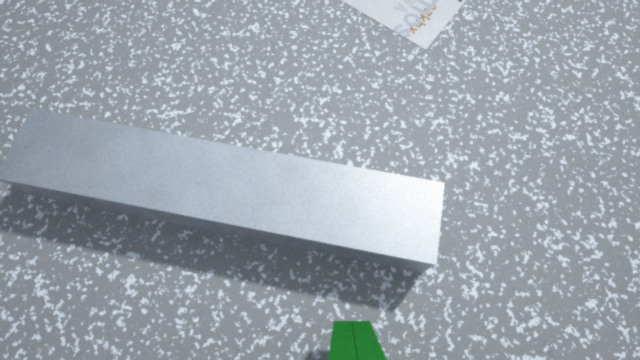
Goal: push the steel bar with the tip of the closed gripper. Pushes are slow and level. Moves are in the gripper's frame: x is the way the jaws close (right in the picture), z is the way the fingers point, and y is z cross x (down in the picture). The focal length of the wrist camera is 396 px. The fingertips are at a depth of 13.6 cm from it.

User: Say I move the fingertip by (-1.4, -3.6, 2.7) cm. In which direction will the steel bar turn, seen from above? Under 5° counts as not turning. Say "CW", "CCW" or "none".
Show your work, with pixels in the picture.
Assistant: The push goes from (351, 331) to (313, 205).
In the picture, it goes mostly up.
The center of mass is at (224, 189).
The push's line passes right of the center of mass.
Pushing up, right of the center of mass, turns it counterclockwise.
Answer: CCW
